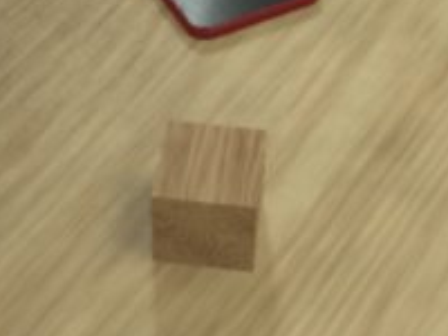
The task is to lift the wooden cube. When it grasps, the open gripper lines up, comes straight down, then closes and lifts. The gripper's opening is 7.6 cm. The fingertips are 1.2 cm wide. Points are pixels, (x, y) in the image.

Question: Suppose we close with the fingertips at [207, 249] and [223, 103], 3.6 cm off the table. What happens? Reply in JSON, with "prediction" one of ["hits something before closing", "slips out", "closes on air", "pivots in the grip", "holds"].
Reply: {"prediction": "holds"}
